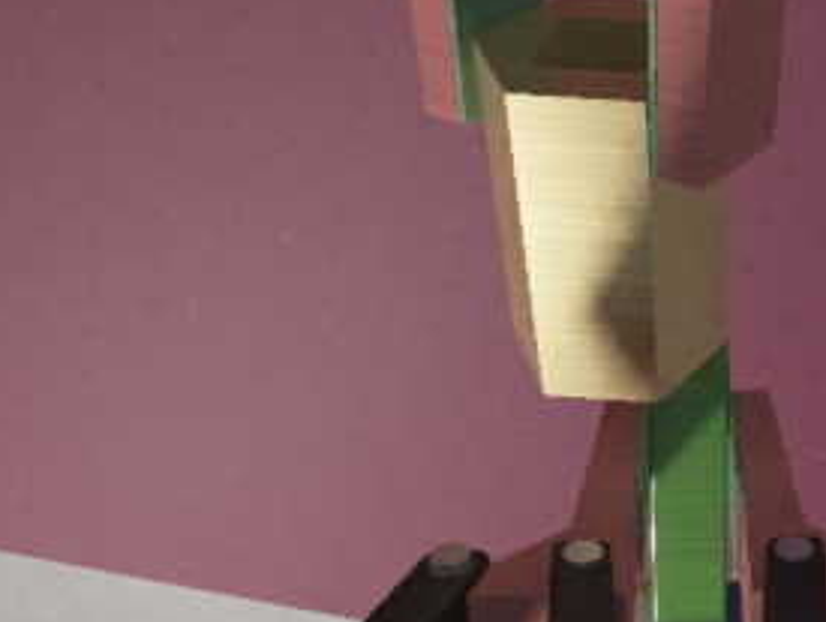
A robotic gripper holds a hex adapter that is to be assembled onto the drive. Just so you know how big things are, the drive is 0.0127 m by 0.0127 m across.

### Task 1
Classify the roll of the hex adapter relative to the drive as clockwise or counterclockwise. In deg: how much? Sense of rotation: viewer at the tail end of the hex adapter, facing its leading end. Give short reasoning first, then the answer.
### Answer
Across its leading end, its midline runs from [520, 327] to [720, 341]
Matched to the drive, that would run from [517, 336] to [721, 332]
So it's rolled about 8° clockwise
Answer: 8° clockwise

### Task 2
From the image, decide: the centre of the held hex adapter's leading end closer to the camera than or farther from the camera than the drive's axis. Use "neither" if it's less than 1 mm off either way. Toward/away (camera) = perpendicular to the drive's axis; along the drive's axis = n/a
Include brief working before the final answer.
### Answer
Leading end at [619, 334], drive at [688, 356]
Gap along the axis ≈ 13.5 mm
Pushed straight on, it lands at [622, 413]
Its miss has a component of 55.4 px closer to the camera
Scale that way ≈ 3.83 px/mm
Offset = 55.4 / 3.83 = 14.5 mm
Answer: Closer

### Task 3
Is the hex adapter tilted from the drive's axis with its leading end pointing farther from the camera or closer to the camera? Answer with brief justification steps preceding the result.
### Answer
If it were straight, the hex adapter would be seen about 58° from end-on
It's seen about 49° from end-on
Its tail end leans 58 - 49 = 9° closer to the camera, so its leading end points farther from the camera
Answer: Farther

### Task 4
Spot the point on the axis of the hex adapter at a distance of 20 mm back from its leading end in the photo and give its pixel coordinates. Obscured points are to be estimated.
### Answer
[611, 215]

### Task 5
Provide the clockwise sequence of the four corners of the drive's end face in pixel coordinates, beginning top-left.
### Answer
[648, 334], [727, 334], [730, 379], [646, 379]

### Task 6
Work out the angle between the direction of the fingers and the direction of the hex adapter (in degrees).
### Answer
9

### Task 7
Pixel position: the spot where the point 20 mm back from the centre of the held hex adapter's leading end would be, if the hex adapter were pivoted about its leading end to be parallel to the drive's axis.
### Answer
[614, 204]

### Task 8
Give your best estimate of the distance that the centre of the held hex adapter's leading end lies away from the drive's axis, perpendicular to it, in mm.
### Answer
17.6
